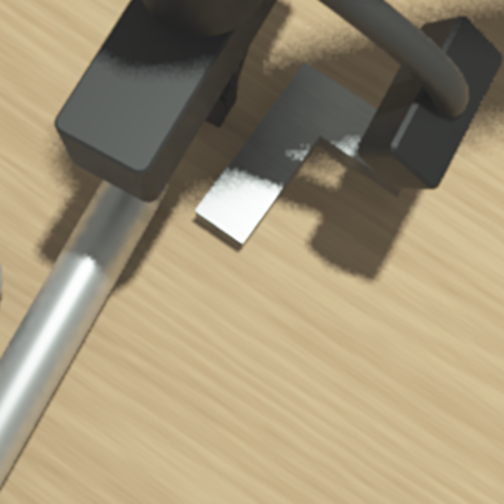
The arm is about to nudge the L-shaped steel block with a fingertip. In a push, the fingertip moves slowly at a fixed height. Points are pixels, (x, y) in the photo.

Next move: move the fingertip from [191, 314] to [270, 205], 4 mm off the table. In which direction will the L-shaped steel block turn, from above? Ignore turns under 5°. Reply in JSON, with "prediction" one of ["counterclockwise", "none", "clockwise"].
{"prediction": "none"}
